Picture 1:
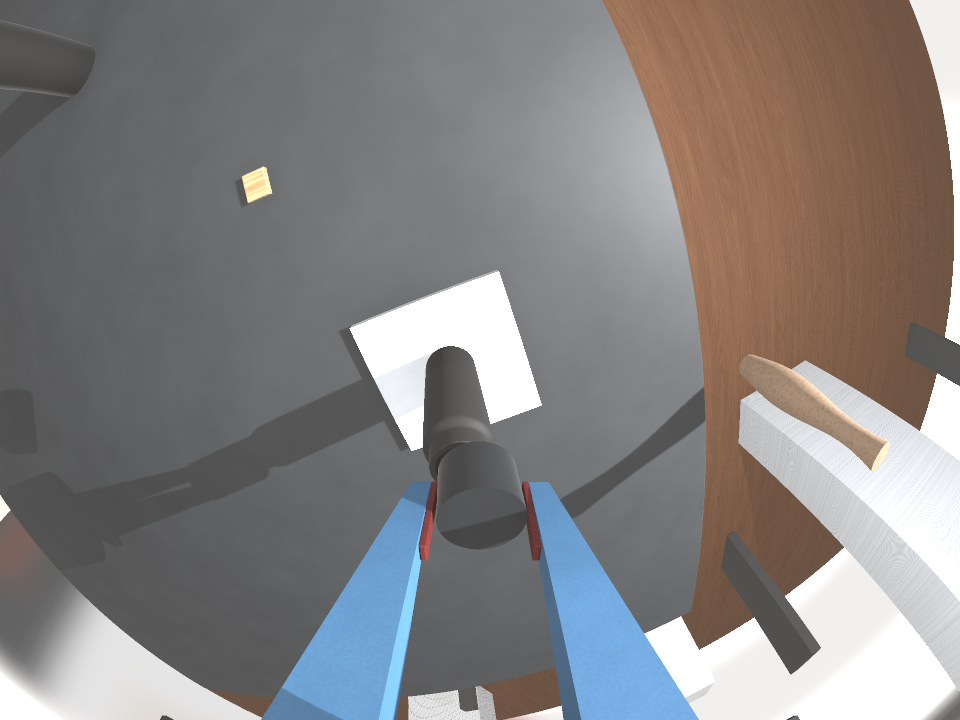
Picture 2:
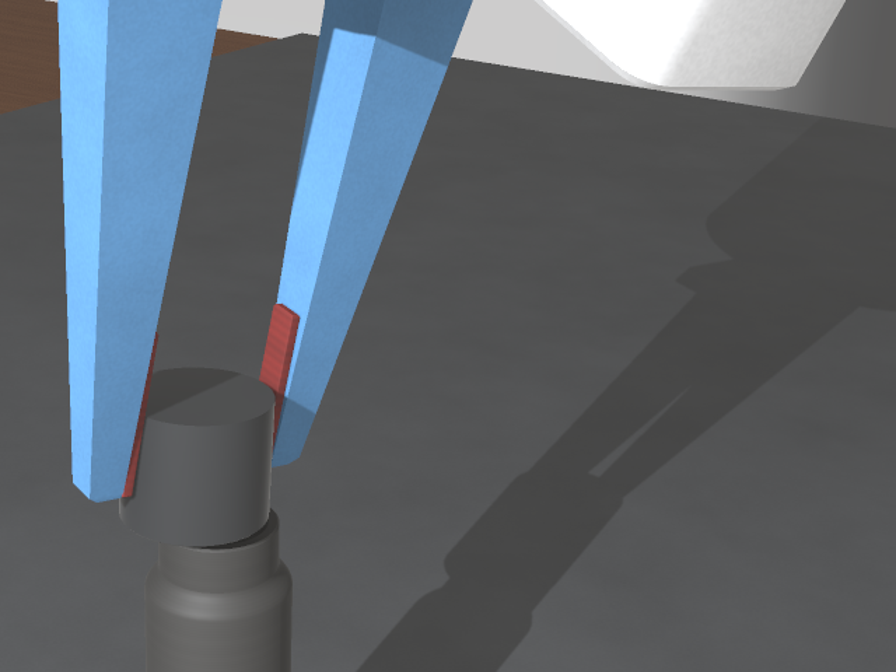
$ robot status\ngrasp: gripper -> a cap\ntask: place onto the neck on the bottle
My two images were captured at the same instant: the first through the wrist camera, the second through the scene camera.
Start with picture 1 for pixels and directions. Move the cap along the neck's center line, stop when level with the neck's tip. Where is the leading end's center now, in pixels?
(476, 467)
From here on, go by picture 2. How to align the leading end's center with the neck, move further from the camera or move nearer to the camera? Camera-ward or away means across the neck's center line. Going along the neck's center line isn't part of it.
further
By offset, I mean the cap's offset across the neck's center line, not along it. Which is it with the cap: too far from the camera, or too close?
Too close to the camera, 3.1 mm.
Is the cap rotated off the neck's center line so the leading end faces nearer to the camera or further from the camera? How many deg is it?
nearer, 1°
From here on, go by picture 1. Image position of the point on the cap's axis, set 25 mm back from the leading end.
(482, 520)
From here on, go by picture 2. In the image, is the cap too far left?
Yes
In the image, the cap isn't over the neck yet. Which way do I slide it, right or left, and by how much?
Right, 4.9 mm
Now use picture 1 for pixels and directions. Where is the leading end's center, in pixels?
(477, 472)
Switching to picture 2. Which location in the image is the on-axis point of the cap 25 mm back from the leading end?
(198, 396)
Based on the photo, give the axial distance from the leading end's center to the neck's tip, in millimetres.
3.6 mm
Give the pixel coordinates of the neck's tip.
(219, 520)
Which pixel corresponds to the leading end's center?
(194, 512)
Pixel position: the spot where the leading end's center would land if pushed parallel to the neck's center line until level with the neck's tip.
(194, 528)
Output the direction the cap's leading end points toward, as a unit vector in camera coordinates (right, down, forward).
[-0.09, 0.94, 0.34]
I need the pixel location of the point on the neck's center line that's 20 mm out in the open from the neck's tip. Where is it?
(219, 431)
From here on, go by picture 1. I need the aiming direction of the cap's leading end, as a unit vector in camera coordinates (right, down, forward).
[-0.07, -0.37, 0.92]
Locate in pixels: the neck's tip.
(461, 467)
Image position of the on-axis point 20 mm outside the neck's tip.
(465, 503)
